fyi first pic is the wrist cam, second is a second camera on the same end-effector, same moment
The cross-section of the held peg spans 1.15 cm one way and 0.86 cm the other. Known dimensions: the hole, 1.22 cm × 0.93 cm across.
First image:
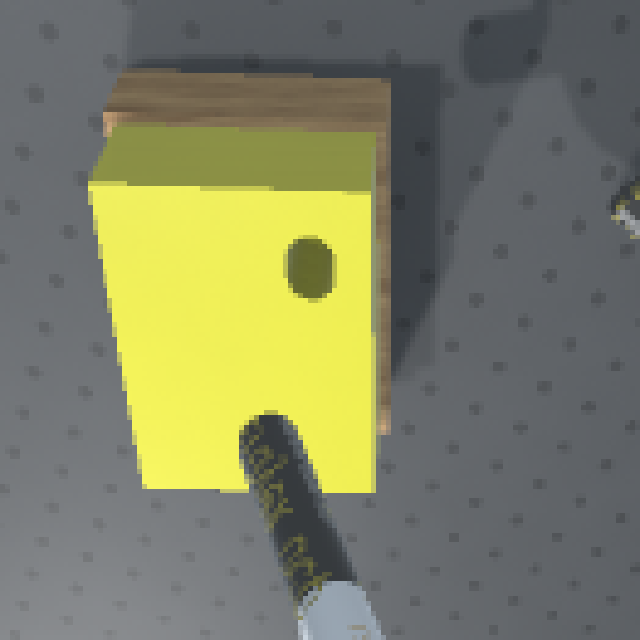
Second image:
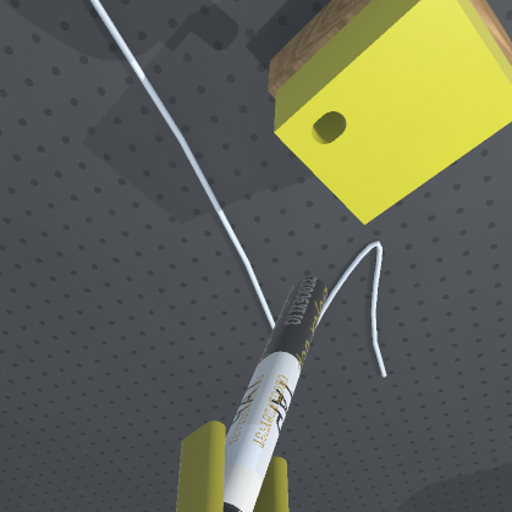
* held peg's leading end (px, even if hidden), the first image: (268, 447)
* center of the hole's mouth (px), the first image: (310, 269)
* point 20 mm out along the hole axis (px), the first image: (302, 322)
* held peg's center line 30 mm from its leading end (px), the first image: (319, 580)
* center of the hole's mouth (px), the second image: (328, 128)
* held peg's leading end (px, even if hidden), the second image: (308, 293)
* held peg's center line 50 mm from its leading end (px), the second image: (265, 402)
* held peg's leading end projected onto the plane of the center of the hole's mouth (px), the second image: (308, 145)
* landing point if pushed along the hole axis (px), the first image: (307, 220)

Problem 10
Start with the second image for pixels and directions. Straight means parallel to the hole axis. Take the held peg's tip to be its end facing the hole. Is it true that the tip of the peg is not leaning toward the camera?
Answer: Yes

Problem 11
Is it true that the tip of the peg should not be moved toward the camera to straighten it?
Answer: No

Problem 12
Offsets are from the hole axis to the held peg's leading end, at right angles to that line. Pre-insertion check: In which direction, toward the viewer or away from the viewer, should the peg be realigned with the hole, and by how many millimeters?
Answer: Toward the viewer, 5.8 mm

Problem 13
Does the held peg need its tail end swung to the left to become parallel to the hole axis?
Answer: no
